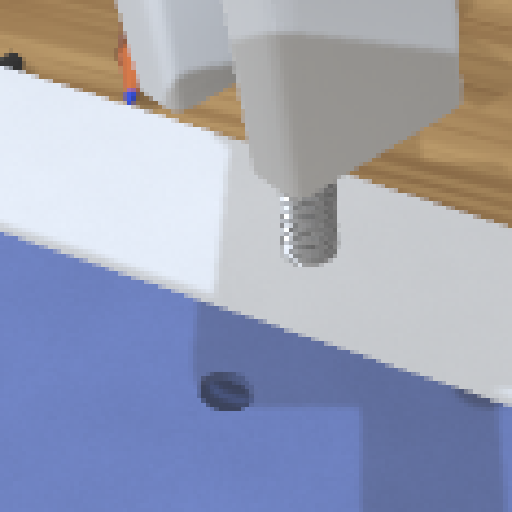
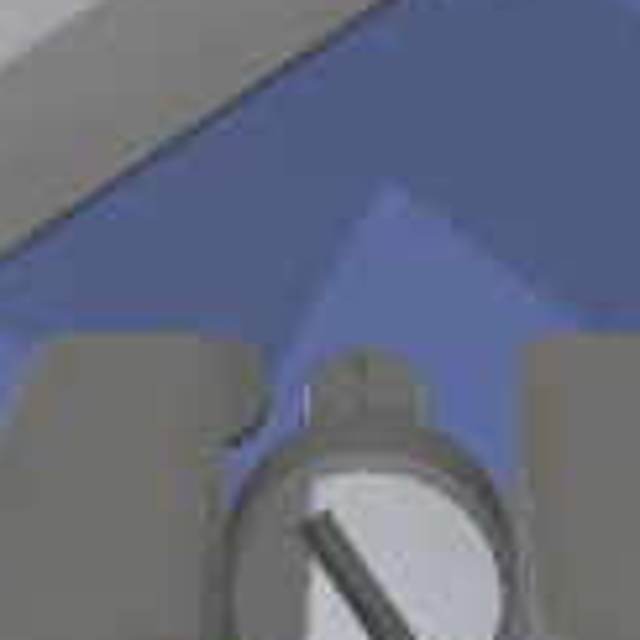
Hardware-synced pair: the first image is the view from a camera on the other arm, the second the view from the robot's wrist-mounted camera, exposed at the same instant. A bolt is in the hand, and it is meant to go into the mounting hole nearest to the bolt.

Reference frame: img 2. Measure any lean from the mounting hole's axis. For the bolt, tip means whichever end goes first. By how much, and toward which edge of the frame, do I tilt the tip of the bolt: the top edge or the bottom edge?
4° toward the bottom edge
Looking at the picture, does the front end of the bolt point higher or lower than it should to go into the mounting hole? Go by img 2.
higher
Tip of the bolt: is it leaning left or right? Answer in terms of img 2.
Right.
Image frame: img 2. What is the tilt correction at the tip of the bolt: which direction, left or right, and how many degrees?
Left, 9°
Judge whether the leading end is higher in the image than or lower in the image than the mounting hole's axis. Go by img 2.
higher
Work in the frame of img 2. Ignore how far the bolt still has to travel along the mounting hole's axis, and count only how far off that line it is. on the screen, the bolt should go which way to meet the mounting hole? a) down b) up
a
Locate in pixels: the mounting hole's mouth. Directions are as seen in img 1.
(226, 391)
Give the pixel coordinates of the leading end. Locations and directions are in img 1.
(309, 250)
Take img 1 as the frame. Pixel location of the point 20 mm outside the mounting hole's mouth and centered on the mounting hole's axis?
(243, 259)
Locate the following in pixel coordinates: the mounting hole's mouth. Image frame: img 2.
(213, 393)
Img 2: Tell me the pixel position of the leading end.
(367, 403)
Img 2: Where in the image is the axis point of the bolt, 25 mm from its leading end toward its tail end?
(367, 589)
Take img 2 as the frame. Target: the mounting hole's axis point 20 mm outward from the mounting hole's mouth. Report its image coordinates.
(254, 483)
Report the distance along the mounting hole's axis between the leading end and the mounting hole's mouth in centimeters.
2.32 cm
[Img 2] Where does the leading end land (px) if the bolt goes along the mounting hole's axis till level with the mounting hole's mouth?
(303, 311)
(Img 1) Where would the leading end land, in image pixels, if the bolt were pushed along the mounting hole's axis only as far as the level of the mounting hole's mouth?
(284, 404)
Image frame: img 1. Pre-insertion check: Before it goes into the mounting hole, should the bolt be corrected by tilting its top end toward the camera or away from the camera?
Its top end should be tilted 4° toward the camera.
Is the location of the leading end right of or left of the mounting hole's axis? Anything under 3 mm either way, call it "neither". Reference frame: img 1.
right
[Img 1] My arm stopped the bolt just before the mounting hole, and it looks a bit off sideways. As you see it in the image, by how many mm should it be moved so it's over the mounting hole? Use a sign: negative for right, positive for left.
+6.7 mm
